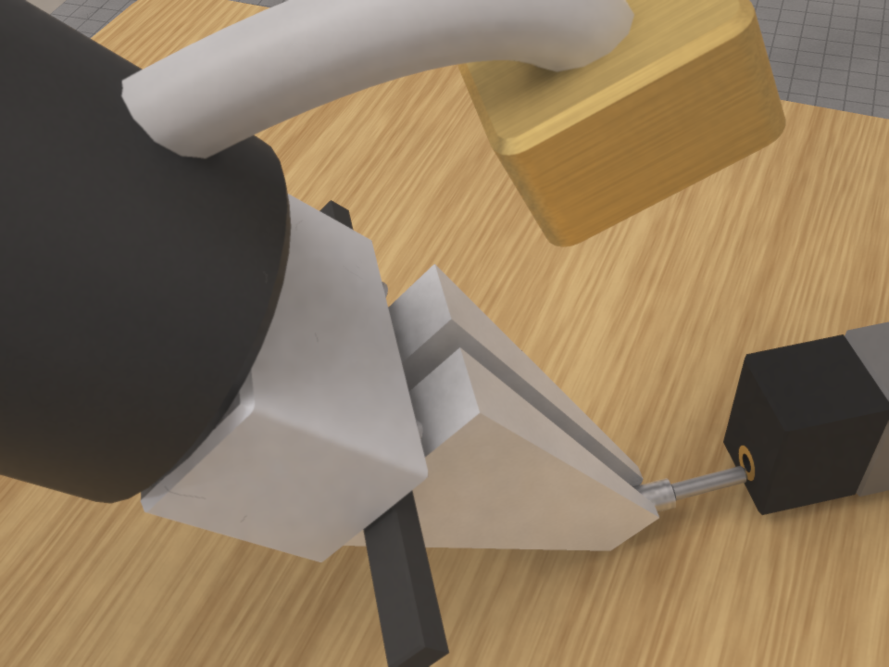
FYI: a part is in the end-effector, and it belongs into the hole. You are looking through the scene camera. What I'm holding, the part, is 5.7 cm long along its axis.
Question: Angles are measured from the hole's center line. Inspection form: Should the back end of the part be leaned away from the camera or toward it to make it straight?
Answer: The back end should be leaned 5° toward the camera.
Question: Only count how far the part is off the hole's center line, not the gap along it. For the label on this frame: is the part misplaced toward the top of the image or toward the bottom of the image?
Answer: Bottom
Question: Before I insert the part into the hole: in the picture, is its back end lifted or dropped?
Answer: Dropped
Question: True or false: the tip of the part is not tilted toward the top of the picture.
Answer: False
